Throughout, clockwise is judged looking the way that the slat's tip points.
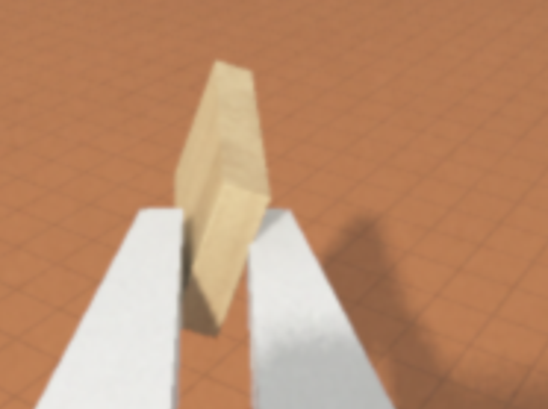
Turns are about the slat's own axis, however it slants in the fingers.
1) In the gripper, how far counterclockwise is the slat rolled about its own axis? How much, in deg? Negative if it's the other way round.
-19
